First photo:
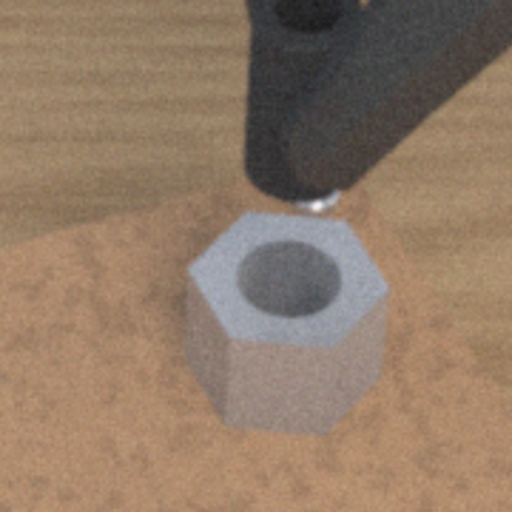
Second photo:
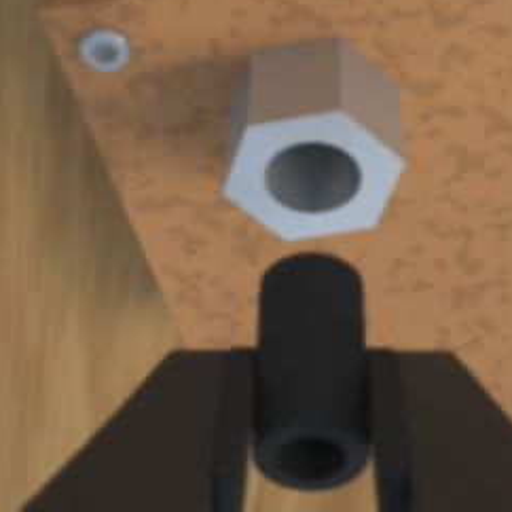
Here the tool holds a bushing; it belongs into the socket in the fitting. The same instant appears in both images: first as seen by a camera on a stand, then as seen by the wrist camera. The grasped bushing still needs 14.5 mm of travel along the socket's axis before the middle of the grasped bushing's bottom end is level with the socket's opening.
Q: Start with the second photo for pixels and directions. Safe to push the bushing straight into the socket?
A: Yes. It's lined up and straight, so slide it straight in.
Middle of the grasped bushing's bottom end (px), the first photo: (296, 164)
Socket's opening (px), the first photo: (288, 278)
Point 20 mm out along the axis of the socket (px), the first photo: (300, 119)
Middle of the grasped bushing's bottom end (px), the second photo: (311, 288)
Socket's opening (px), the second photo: (312, 178)
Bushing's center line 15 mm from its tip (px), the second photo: (311, 426)
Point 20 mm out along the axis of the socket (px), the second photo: (311, 335)
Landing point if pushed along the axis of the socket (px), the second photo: (312, 178)
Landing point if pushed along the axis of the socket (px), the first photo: (288, 278)

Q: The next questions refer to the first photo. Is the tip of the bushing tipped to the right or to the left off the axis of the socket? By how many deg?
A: 0 degrees

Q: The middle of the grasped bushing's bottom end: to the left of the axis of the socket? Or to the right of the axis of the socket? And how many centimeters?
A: 0.00 cm
